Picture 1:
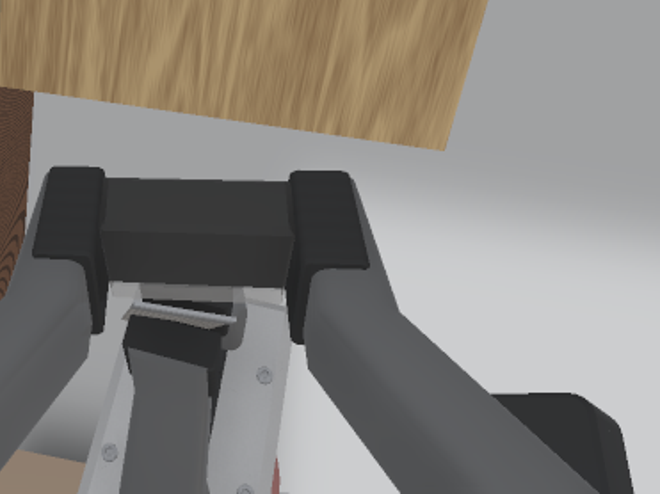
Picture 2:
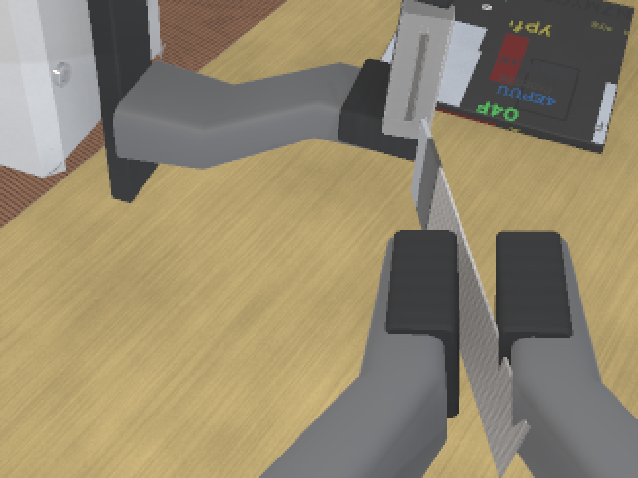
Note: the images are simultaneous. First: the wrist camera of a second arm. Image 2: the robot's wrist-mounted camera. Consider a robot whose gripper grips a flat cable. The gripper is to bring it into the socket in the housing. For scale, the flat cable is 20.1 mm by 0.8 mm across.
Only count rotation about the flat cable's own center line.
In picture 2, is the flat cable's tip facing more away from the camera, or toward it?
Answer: away
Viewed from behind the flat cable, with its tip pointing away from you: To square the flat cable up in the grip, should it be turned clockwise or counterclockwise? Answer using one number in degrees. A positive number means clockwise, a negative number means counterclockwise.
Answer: -10
